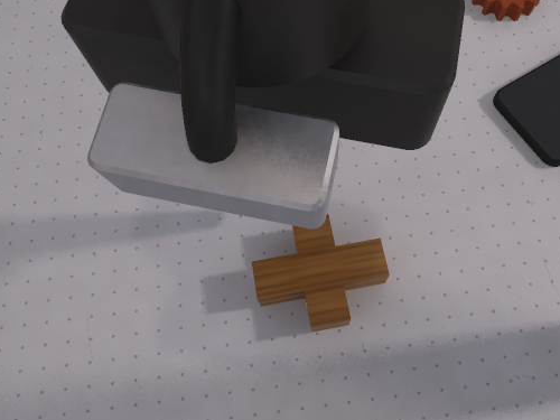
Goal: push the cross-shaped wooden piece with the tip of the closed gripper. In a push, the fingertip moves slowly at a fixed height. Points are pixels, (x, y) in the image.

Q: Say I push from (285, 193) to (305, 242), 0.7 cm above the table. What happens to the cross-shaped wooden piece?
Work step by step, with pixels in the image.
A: In the image, it goes mostly down.
The center of mass is at (320, 272).
The push's line passes through the center of mass.
Pushing down, through the center of mass, slides it with almost no turn.
Answer: It slides along with almost no turn.
